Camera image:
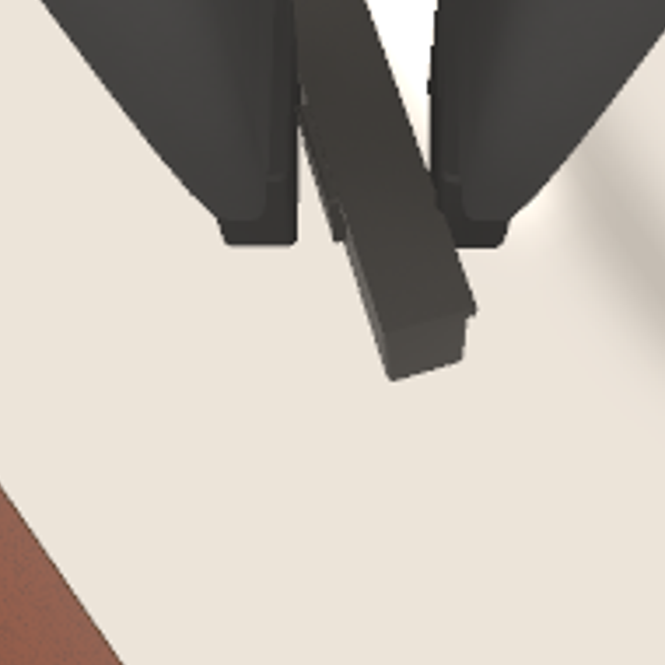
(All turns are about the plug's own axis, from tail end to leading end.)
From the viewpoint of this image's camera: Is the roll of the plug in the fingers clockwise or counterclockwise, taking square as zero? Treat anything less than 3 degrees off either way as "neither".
counterclockwise
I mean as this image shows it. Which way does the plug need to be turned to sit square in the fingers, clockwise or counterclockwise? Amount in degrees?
clockwise, 16 degrees
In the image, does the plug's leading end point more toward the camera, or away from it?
away
